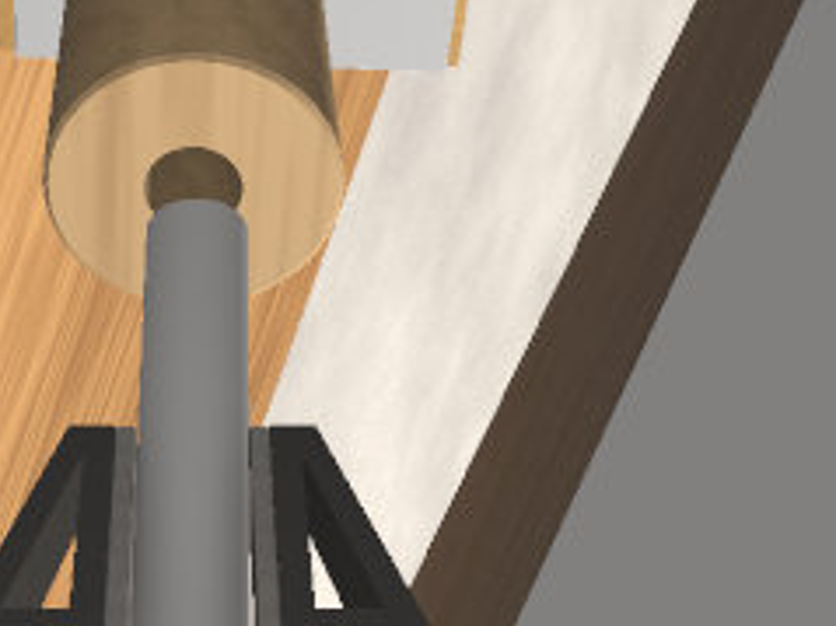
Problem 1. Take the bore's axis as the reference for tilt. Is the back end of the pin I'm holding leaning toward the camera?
No.

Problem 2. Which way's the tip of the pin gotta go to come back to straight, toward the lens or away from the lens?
Away

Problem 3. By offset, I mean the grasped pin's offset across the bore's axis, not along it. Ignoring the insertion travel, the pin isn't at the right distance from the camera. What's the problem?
It's too close to the camera.

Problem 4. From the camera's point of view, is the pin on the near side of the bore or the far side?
The near side.

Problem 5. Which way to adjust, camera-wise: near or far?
Far.
